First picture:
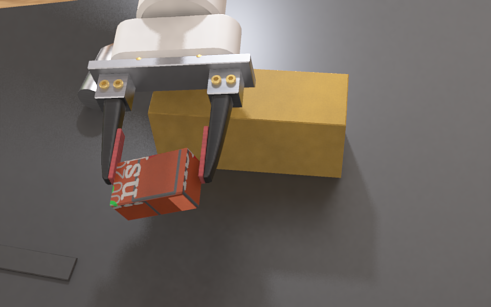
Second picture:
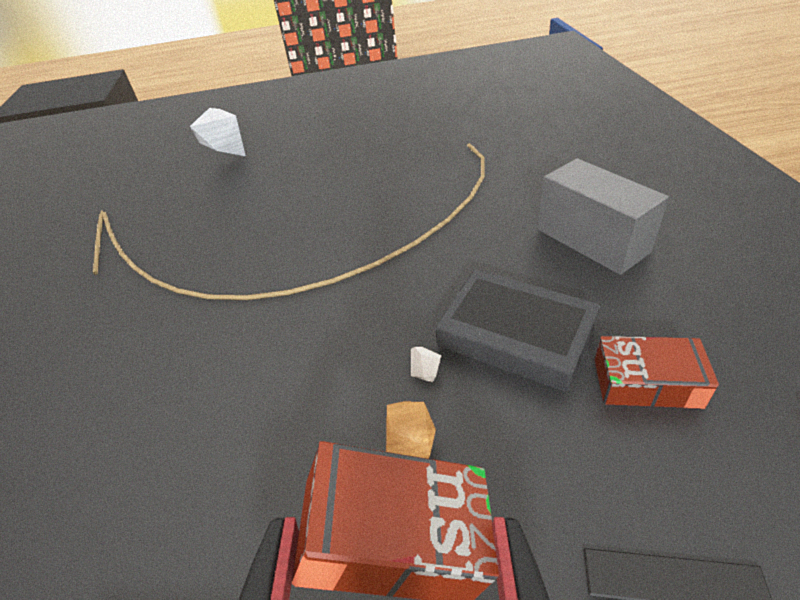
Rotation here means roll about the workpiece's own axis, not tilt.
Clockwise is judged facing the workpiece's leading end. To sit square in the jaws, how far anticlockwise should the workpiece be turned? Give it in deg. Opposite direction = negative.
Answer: -17

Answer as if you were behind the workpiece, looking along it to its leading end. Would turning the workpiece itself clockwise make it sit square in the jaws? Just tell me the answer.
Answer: no
